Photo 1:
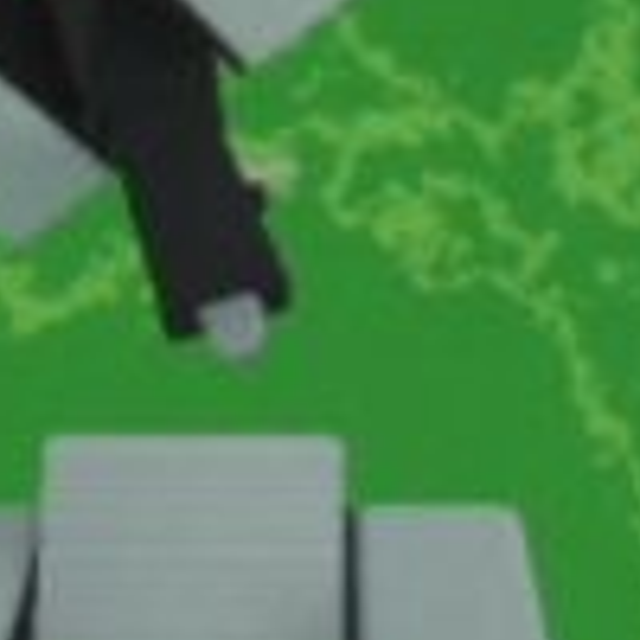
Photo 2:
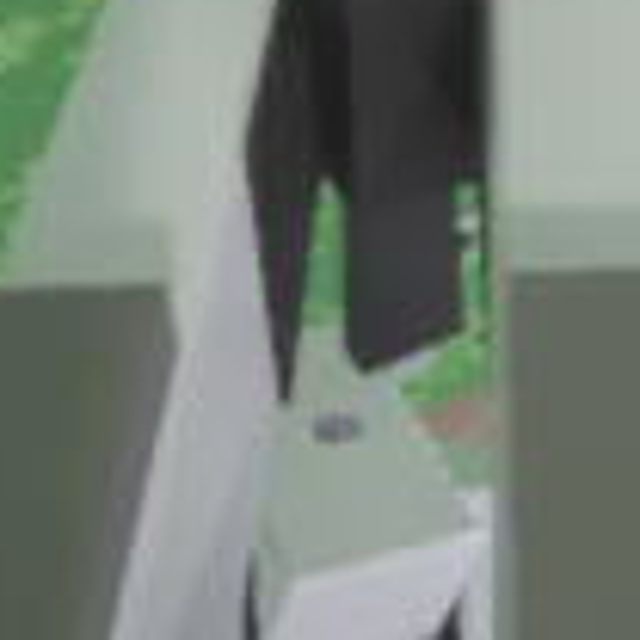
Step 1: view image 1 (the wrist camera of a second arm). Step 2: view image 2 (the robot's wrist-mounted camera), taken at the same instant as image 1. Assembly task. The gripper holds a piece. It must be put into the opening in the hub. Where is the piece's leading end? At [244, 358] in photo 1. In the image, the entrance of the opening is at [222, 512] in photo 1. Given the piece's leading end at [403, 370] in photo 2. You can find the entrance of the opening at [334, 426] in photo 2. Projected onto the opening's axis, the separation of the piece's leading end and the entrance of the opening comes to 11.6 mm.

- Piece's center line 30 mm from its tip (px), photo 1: [140, 70]
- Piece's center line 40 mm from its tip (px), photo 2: [396, 27]
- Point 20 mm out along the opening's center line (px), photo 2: [396, 277]
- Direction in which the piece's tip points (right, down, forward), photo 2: [-0.04, 0.80, 0.60]
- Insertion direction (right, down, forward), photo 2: [-0.35, 0.81, 0.48]
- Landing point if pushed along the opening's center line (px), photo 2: [367, 453]
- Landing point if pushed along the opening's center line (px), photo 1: [242, 494]

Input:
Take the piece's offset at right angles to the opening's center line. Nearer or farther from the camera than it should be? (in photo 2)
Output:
nearer

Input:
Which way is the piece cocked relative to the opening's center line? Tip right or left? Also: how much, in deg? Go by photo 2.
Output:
Right, 16.2 degrees

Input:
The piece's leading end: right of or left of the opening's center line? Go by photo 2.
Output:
Right

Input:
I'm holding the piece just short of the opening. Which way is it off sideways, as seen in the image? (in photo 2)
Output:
Right.

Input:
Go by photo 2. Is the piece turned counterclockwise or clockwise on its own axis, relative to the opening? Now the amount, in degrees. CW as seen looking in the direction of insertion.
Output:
Can't tell exactly from this view: somewhere between 16.0 degrees clockwise and 15.0 degrees counterclockwise. A closer look or another angle would help.

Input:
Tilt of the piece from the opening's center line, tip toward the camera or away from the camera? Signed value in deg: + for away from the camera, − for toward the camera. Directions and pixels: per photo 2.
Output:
9.9

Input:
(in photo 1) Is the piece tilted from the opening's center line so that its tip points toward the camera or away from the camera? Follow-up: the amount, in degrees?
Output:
Toward, 5.5 degrees

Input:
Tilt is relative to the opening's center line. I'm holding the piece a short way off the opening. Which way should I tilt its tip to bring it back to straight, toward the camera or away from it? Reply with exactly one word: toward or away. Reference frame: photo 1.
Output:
away
